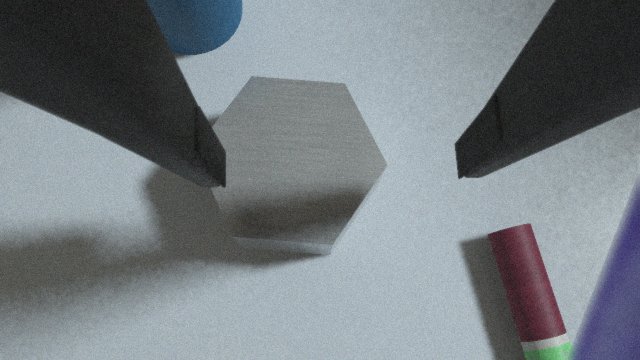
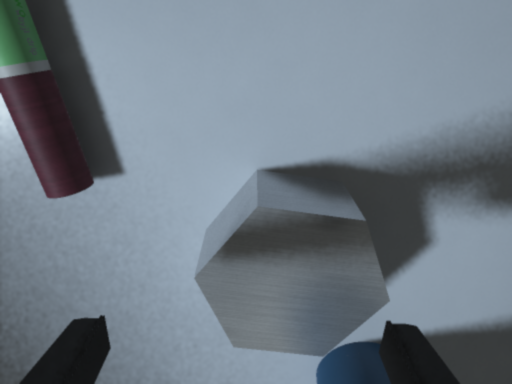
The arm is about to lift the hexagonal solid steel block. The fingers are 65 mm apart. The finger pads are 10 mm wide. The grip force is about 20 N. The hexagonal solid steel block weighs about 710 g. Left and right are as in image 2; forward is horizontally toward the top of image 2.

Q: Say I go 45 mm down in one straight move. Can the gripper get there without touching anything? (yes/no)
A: no
